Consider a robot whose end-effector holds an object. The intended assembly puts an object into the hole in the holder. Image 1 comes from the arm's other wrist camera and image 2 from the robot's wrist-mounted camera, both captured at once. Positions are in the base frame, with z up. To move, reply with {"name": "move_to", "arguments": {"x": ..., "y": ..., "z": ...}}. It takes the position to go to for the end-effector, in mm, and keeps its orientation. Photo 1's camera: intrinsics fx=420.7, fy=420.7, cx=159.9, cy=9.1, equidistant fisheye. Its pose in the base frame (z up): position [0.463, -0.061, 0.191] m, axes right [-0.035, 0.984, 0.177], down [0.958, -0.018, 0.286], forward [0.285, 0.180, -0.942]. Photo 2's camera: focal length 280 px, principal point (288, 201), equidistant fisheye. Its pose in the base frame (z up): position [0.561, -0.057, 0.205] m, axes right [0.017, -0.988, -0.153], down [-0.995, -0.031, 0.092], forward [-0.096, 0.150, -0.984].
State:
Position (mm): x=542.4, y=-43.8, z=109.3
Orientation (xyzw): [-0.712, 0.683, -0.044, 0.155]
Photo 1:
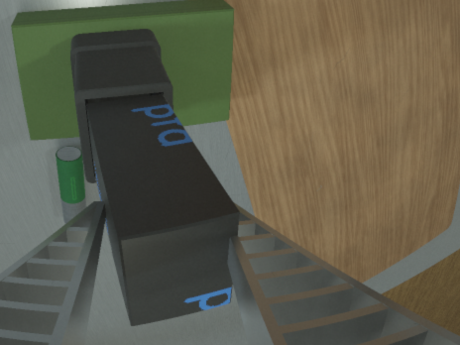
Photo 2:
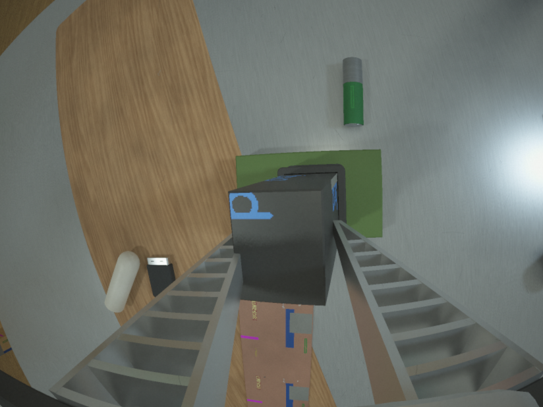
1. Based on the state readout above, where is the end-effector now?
x=542.4, y=-43.8, z=109.3
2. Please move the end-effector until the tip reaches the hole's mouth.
{"name": "move_to", "arguments": {"x": 542.5, "y": -43.7, "z": 107.2}}
